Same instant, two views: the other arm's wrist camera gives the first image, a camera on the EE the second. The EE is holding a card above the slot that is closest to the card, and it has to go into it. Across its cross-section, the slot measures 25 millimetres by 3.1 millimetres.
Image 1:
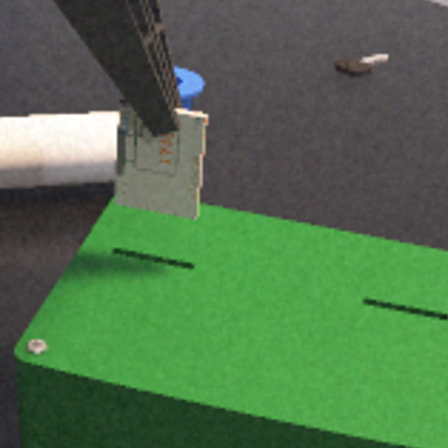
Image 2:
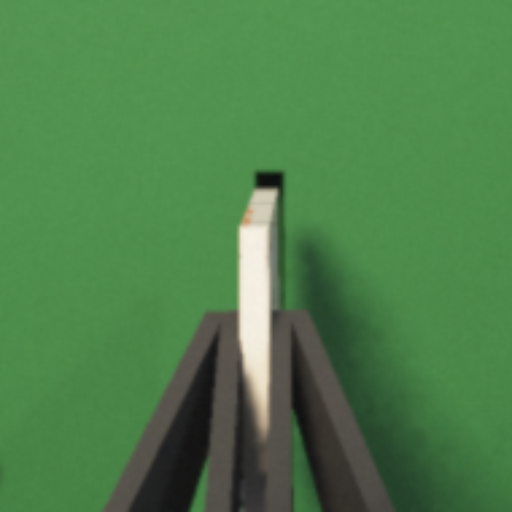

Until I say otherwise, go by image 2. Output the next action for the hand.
It's lined up and straight, so guide it straight in.
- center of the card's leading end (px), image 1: x=155, y=210
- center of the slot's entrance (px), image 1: x=152, y=258
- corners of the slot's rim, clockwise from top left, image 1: x=114, y=247, x=195, y=264, x=192, y=269, x=110, y=252
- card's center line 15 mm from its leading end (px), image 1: x=158, y=163
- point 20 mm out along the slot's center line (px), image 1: x=156, y=199
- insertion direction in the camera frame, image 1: [-0.06, 0.85, 0.52]
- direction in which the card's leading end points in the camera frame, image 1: [-0.06, 0.85, 0.52]
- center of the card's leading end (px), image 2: x=267, y=322
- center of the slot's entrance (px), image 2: x=270, y=295
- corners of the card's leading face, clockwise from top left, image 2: x=255, y=189, x=277, y=189, x=280, y=461, x=257, y=461
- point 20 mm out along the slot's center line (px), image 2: x=266, y=330
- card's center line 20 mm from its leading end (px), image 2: x=260, y=367
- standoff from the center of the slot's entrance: 16.4 mm
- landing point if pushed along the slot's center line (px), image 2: x=270, y=294
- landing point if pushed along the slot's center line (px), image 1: x=152, y=258

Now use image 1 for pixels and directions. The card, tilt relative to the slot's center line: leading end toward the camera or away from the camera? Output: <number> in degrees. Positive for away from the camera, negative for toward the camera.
0

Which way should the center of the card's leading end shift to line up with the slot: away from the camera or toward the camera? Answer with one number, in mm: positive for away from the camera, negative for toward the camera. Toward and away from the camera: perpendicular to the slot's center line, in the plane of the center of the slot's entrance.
0.0

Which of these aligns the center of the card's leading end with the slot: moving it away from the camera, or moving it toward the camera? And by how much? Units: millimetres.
0.0 mm
